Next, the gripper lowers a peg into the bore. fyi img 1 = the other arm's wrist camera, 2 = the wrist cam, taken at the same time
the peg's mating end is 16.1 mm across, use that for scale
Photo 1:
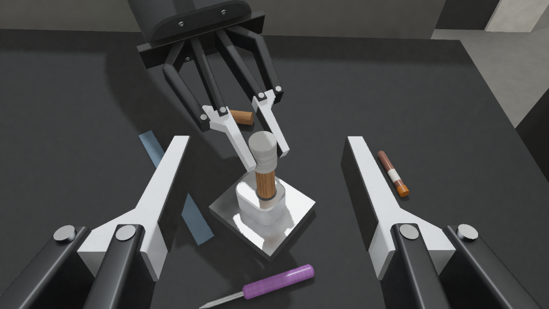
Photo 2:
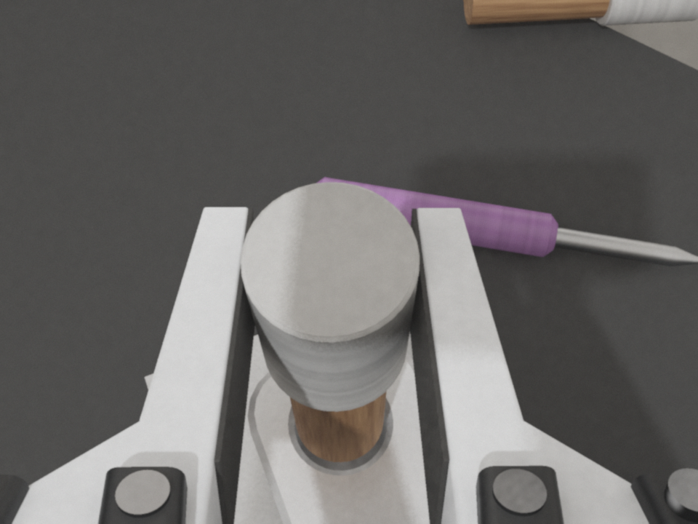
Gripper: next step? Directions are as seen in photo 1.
It's lined up and straight, so push it straight in.
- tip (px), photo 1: (266, 190)
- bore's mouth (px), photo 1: (266, 191)
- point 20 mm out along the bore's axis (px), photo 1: (265, 178)
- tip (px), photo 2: (339, 418)
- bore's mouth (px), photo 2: (340, 422)
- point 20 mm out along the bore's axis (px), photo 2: (339, 388)
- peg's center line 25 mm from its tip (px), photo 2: (336, 373)
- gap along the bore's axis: 2 mm
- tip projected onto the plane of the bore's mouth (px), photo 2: (339, 421)
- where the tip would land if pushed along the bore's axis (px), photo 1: (266, 191)
